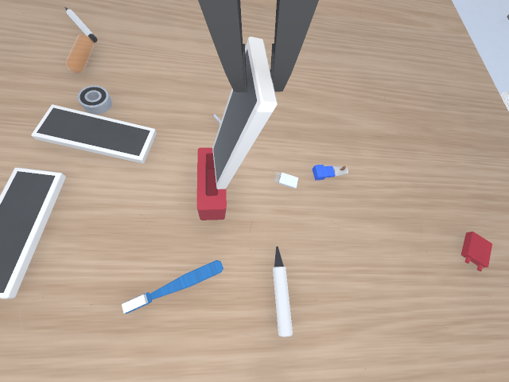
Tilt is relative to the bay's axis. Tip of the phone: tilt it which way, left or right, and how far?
10° to the right
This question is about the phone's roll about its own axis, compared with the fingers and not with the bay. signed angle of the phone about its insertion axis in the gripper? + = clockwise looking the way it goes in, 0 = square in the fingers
-9°
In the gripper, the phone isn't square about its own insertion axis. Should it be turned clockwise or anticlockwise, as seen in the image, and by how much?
clockwise, 9°
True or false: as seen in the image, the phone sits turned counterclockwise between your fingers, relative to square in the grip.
True
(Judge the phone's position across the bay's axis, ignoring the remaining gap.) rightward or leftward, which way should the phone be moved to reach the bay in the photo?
leftward
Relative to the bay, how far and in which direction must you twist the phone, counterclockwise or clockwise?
Twist it 5° clockwise.
